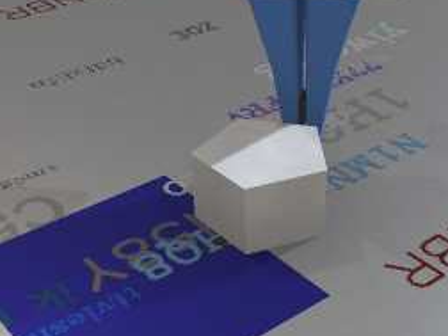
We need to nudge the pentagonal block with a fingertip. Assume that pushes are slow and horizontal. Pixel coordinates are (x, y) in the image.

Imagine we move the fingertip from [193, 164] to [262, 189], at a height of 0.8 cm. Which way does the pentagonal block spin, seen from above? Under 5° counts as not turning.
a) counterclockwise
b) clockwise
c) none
b
